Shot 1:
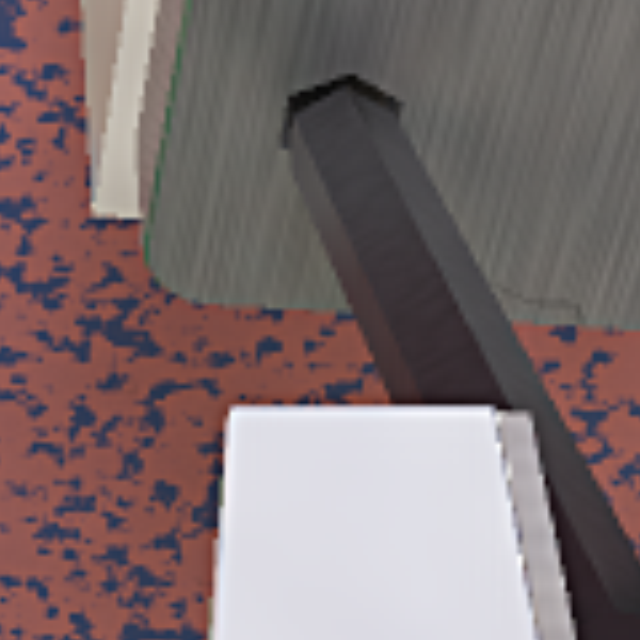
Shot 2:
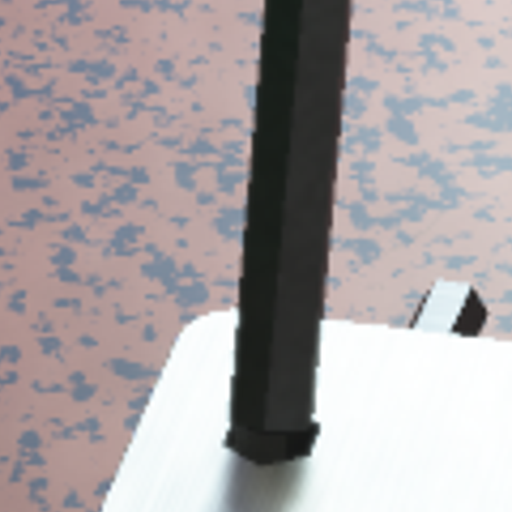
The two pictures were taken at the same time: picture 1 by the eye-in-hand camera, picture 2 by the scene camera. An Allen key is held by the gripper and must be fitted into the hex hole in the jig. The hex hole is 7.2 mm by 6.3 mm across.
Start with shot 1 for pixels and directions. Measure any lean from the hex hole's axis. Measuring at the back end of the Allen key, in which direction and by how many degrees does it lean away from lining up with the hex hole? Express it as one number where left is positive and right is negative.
-6.8°
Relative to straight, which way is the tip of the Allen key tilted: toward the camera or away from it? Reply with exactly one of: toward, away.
away
